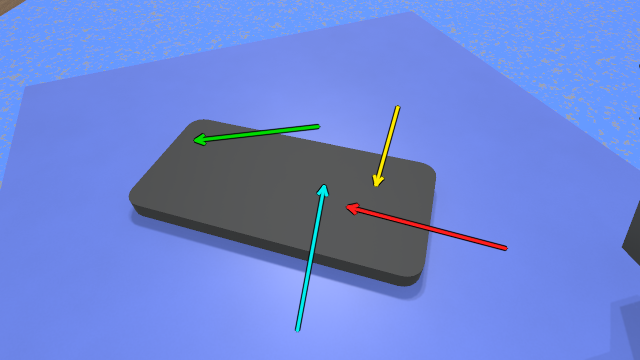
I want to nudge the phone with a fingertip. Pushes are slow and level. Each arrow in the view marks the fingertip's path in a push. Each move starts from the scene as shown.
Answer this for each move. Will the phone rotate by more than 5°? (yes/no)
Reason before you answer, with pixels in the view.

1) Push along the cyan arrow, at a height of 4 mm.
Center of mass: (286, 188)
Path: (297, 330) to (324, 186)
Looking along the push, its line passes 18 mm right of the center of mass.
Pushing on the right turns it counterclockwise.
Answer: yes

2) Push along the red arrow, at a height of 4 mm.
Center of mass: (286, 188)
Path: (505, 248) to (348, 207)
Looking along the push, its line passes 2 mm left of the center of mass.
That leaves almost no lever to turn it.
Answer: no
